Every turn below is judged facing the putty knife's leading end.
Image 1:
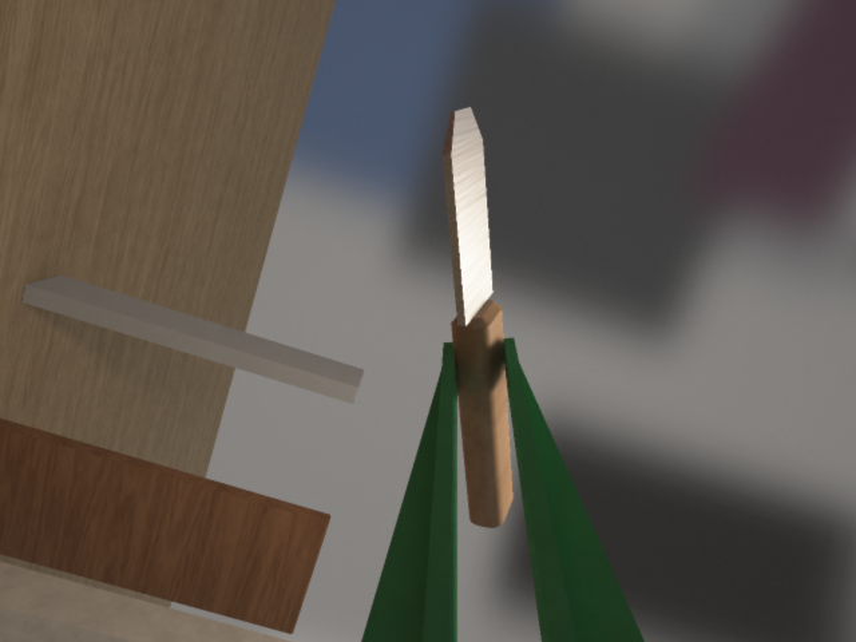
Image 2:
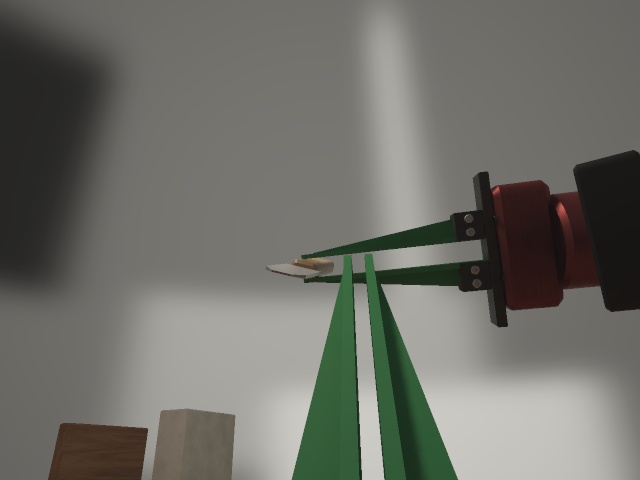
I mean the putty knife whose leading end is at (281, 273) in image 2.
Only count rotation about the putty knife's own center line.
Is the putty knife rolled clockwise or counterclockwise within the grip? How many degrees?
Clockwise, 19°
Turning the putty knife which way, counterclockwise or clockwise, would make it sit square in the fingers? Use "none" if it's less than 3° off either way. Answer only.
Counterclockwise
